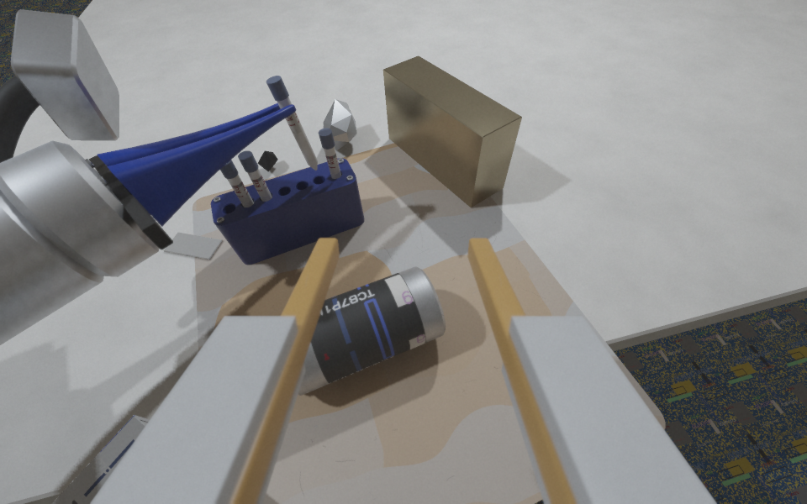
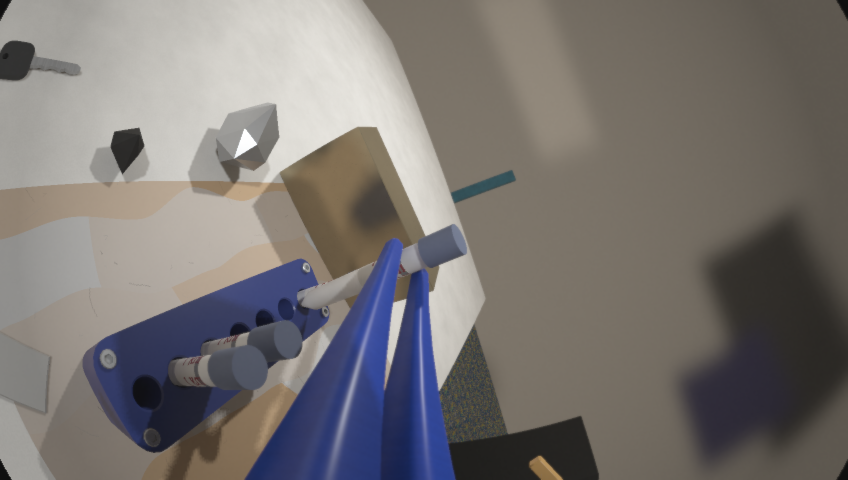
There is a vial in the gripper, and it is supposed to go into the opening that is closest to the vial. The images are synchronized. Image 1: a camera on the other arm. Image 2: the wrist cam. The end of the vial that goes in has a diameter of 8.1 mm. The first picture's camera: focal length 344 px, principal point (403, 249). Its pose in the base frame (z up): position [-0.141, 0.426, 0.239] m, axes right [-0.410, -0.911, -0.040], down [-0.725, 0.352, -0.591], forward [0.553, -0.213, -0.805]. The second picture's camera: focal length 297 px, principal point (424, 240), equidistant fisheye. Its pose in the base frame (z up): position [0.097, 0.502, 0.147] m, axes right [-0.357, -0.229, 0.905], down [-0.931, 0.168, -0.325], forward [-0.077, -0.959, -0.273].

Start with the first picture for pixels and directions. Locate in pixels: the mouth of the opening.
(319, 179)
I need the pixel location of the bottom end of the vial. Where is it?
(316, 169)
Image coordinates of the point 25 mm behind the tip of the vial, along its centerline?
(303, 142)
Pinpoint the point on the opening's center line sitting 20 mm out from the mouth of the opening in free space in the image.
(312, 159)
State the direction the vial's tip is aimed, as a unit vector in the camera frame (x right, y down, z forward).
[0.17, 0.60, 0.78]
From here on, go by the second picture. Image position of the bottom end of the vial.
(303, 304)
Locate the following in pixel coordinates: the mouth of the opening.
(286, 309)
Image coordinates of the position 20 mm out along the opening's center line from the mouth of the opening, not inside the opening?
(320, 299)
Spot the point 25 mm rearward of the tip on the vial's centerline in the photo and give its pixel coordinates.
(344, 287)
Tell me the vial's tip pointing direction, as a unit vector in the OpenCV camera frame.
[-0.84, 0.38, 0.38]
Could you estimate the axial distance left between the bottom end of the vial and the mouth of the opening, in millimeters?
10.3
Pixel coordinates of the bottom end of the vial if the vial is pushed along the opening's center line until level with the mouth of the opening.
(287, 309)
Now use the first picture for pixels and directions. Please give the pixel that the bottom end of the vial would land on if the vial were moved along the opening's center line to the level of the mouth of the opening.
(319, 179)
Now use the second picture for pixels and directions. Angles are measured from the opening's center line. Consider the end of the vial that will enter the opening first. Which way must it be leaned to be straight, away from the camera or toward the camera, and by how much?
Toward the camera, 7.0°
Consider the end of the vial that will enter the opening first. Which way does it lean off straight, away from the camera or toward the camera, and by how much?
Away from the camera, 7.0°
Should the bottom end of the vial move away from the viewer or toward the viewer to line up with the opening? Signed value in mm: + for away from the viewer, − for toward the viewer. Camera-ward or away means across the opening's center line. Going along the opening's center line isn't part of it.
-0.1
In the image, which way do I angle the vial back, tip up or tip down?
Tip up
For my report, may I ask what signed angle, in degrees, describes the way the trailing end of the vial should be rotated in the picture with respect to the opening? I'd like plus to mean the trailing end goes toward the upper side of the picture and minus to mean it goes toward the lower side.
-3.3°
